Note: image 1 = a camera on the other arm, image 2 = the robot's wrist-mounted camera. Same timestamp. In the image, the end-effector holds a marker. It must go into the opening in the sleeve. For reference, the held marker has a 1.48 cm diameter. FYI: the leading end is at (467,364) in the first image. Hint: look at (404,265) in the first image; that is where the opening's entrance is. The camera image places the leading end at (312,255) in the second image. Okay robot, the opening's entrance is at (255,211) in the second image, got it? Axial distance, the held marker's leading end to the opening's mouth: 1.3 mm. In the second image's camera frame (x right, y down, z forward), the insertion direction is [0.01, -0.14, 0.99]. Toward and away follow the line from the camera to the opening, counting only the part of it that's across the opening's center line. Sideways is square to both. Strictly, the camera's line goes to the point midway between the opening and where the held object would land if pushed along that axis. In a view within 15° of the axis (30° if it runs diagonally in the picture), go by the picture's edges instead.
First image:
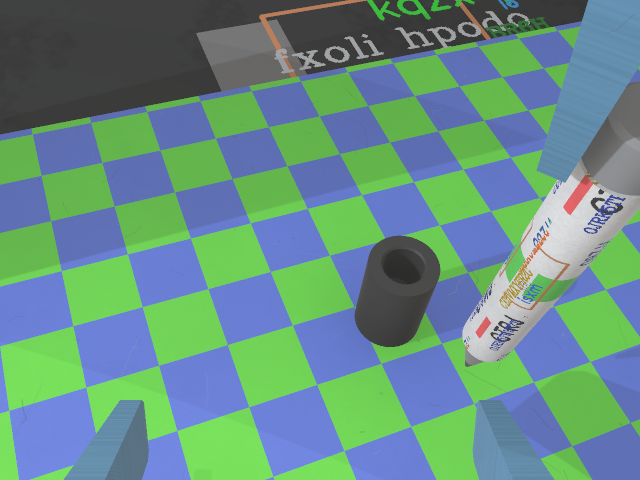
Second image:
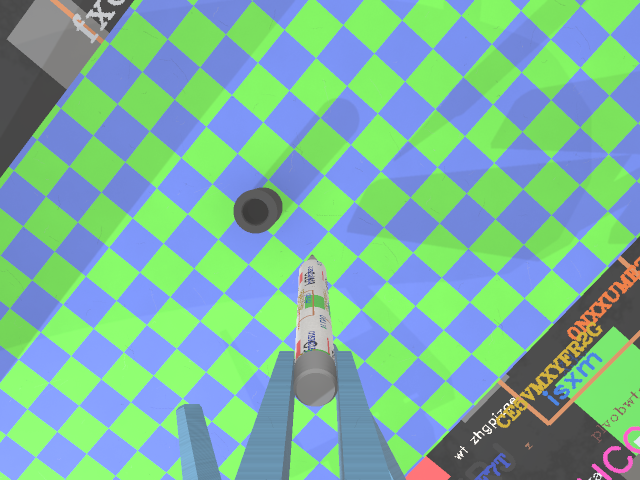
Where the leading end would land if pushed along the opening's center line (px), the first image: (466,366)
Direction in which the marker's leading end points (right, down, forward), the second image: [-0.02, -0.30, 0.95]
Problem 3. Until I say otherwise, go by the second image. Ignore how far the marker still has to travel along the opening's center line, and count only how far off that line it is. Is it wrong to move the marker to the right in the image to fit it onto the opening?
Yes
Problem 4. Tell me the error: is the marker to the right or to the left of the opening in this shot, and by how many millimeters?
To the right, 33.6 millimeters
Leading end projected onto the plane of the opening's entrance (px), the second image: (312,255)
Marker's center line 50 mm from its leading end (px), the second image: (313,289)
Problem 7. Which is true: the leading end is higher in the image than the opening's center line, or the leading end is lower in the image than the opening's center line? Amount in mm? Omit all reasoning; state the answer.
Lower, 26.1 mm
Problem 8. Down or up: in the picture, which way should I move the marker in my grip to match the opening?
up
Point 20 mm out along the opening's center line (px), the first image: (415,231)
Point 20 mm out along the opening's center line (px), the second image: (250,214)
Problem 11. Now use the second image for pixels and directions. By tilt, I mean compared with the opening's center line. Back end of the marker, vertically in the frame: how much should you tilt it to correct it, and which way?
9°, up
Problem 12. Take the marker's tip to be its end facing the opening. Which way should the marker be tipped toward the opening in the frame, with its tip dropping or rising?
dropping
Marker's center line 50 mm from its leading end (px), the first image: (510,307)
